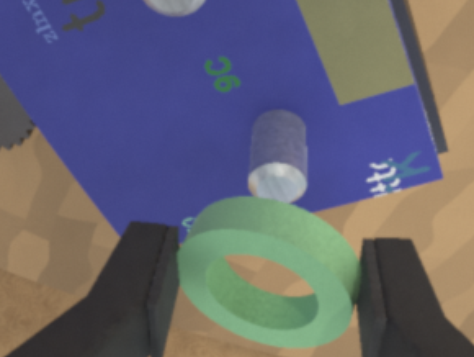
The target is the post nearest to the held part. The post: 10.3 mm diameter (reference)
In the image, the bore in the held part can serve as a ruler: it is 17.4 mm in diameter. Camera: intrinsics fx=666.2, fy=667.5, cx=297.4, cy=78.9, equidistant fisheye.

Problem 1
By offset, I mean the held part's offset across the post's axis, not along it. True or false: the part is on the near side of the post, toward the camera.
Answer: True
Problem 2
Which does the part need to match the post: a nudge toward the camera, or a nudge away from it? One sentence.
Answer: It needs a nudge away from the camera.
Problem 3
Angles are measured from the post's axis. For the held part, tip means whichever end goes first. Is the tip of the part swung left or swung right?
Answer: It's swung right.
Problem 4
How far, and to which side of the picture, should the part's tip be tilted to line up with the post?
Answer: 16° to the left
